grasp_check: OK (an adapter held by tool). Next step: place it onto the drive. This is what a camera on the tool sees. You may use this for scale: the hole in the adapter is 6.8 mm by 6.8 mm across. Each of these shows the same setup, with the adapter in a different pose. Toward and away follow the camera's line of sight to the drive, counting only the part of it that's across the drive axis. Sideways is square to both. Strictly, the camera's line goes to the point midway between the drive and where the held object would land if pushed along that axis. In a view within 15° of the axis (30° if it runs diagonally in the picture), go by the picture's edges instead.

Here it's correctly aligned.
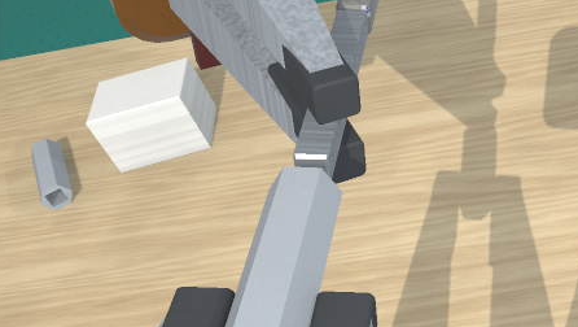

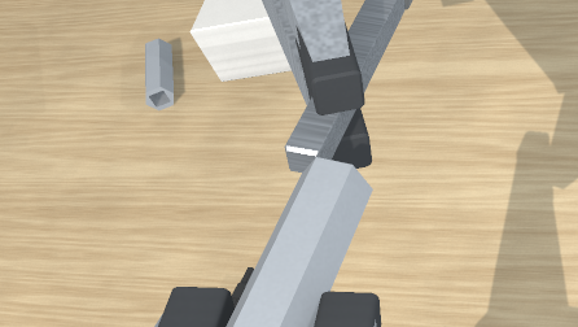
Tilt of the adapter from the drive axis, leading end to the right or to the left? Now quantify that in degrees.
1° left
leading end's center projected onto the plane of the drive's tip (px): (340, 173)

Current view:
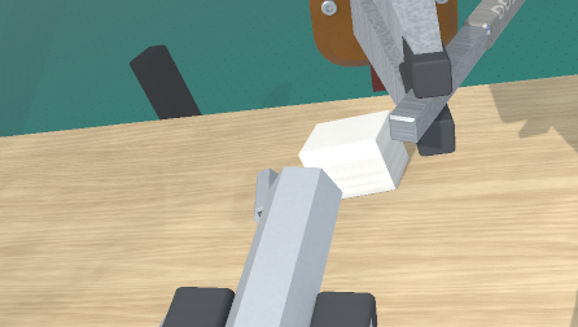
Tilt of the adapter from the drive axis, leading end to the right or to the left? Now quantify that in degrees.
17° left
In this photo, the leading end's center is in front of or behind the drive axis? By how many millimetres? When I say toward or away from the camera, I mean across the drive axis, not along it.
9.4 mm in front
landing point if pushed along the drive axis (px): (398, 83)

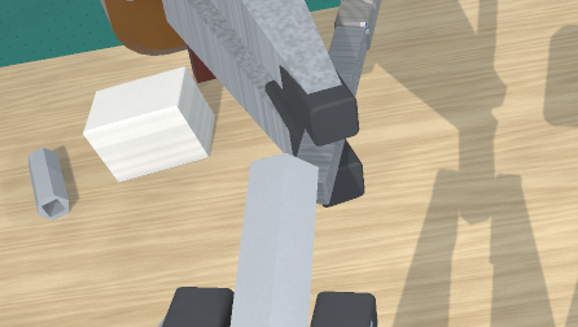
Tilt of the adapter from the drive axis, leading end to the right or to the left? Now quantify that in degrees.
9° left
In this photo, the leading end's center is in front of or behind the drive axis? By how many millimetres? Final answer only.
4.0 mm in front
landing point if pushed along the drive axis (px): (285, 169)

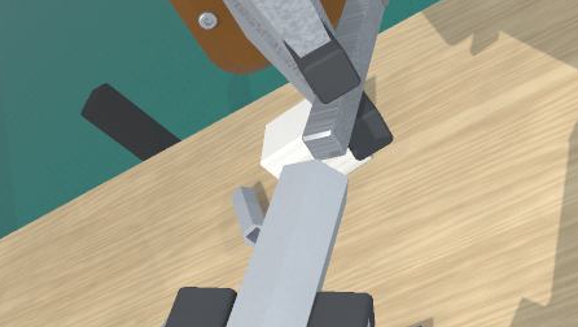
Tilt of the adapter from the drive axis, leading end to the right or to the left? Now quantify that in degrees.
1° right
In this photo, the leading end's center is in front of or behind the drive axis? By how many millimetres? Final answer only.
3.3 mm in front
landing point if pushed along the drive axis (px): (329, 136)

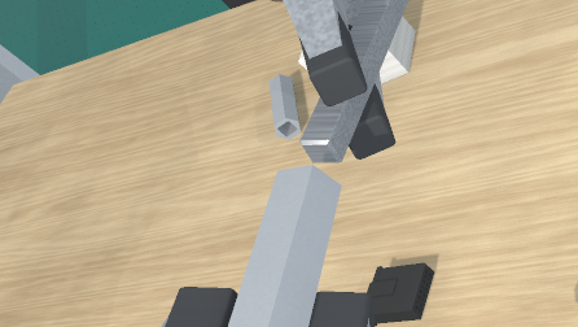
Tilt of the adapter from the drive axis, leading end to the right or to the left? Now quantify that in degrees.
5° left
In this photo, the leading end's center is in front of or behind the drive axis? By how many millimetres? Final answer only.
3.3 mm in front
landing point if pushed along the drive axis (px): (326, 145)

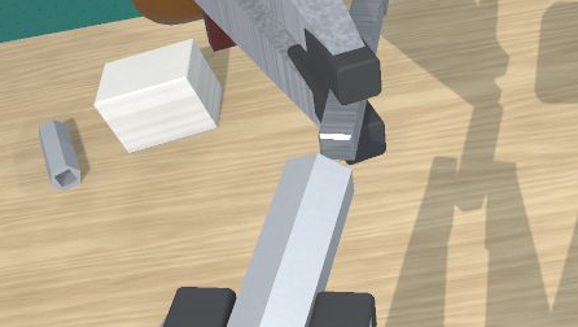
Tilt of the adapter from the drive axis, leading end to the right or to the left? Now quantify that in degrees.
4° right
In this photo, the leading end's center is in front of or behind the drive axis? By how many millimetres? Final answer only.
5.6 mm in front
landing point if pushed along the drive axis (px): (333, 125)

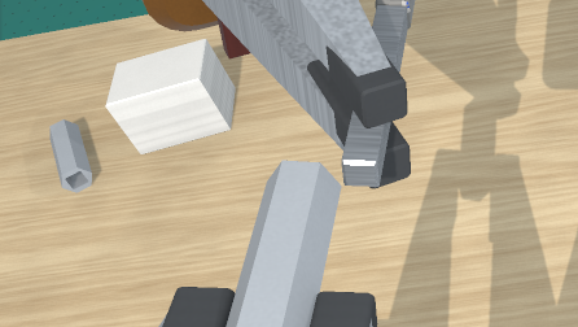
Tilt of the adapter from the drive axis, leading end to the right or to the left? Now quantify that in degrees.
1° left
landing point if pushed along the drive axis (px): (307, 172)
